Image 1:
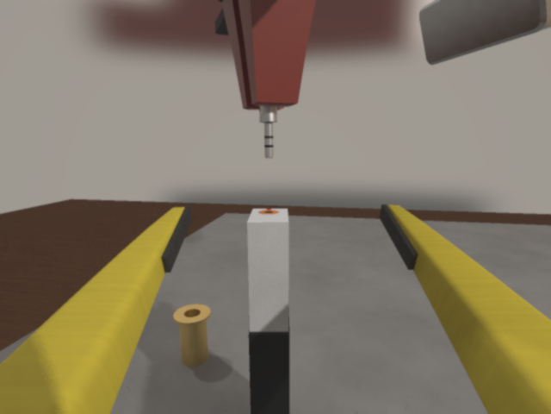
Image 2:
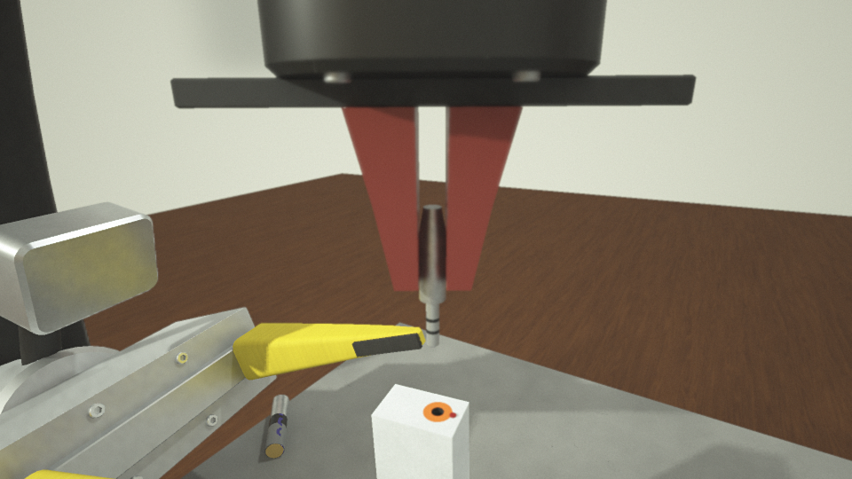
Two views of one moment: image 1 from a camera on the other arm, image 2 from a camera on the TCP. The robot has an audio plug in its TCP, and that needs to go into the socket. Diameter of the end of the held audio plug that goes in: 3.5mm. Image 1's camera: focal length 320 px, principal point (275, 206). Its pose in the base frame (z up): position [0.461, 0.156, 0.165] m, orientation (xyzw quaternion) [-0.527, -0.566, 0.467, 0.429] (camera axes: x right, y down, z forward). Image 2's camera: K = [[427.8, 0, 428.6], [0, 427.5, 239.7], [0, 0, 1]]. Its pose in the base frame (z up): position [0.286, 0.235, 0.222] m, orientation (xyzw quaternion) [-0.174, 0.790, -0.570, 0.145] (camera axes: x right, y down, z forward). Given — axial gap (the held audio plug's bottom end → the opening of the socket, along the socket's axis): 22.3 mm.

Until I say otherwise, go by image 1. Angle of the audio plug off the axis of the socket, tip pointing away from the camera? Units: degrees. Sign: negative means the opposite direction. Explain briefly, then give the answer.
If it were straight, the audio plug would be seen about 87° from end-on
It's seen about 89° from end-on
Its tail end leans 89 - 87 = 2° away from the camera, so its tip points toward the camera
Answer: -2

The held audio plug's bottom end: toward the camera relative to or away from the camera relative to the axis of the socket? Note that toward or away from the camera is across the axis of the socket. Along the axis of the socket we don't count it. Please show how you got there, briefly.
Image 1: tip at (269, 158), socket at (268, 212)
Image 2: tip at (432, 344), socket at (437, 411)
Let g be the gap along the axis, d the offset away from image 1's camera, and s the offset to the right in image 1
s ≈ 0.5 mm
In image 1 it looks 21.7 mm out along the axis: 0.98 g + 0.21 d = 21.7
In image 2 it looks -0.8 mm across the axis (right is positive): 0.94 d - 0.35 s = -0.8
Solving: g = 22.3 mm, d = -0.7 mm
Answer: Toward
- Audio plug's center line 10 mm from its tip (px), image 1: (268, 132)
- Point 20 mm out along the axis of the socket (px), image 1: (268, 163)
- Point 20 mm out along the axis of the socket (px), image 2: (435, 351)
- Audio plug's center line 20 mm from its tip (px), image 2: (432, 277)
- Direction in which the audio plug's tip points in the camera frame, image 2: [0.01, 0.95, 0.31]
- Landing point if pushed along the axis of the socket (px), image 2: (435, 412)
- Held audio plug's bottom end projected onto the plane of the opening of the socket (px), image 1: (269, 212)
